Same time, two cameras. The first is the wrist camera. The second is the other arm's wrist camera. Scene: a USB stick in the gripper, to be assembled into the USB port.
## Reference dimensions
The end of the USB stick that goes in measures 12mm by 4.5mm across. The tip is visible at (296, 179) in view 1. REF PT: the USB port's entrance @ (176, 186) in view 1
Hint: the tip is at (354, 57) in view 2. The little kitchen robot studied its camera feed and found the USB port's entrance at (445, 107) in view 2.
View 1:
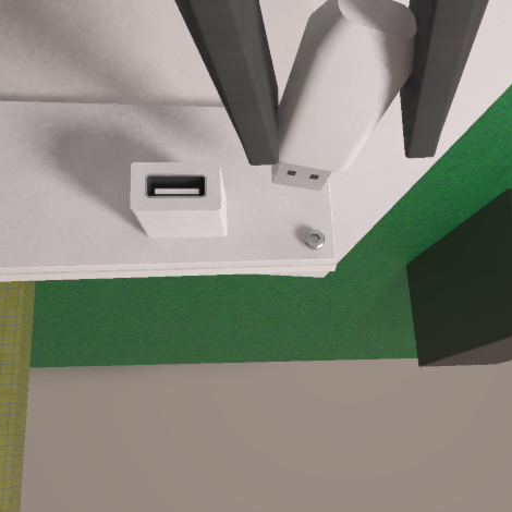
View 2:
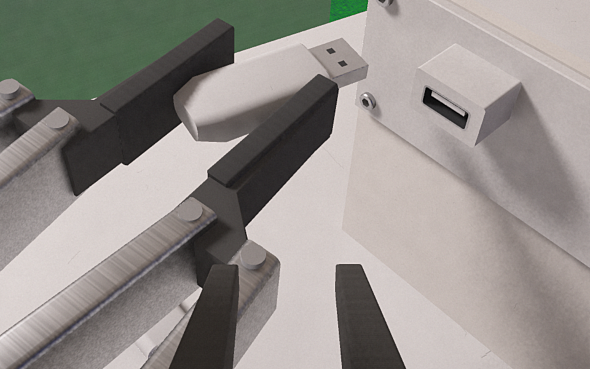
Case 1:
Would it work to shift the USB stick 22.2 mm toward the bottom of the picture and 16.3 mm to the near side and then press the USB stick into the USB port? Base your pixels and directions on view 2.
Not yet. Swing the USB stick's rear end 10° toward the bottom of the picture and 7° to the near side, pivoting on its tip. Roll it 3° counterclockwise, as seen from its rear end. Then make that move, and guide it straight in.
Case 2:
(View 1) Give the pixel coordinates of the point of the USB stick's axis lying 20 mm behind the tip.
(322, 126)
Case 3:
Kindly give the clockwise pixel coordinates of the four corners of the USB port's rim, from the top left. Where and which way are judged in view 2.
(425, 85), (469, 113), (464, 130), (422, 102)
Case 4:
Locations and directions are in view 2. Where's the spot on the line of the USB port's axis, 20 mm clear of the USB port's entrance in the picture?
(388, 148)
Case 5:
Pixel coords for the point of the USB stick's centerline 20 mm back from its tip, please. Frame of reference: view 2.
(286, 81)
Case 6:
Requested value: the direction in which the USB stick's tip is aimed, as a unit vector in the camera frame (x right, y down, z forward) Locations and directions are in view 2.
[0.85, -0.36, 0.38]
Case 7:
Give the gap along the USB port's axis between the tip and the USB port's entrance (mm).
1.4
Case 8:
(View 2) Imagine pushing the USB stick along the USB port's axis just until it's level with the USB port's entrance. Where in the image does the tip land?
(358, 55)
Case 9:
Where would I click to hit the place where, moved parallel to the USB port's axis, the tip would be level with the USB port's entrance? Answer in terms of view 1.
(296, 182)
